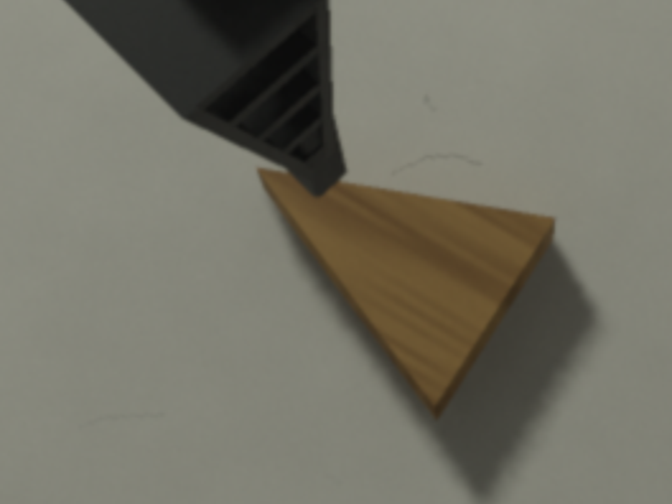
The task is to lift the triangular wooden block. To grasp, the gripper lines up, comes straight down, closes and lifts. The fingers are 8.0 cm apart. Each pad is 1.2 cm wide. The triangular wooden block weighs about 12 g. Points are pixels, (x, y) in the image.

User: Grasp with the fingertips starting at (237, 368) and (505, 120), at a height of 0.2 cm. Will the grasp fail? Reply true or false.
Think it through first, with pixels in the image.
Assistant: Way in: clear.
The fingers overlap it by 1.1 cm from their tips.
Width at the pads: 2.7 cm
Once gripped, the pads press on it about 20° from head-on.
Weight: about 12 g
Center of mass: (415, 271), 1.2 cm horizontally from the middle of where it's gripped
The pads can hold that.
Answer: false
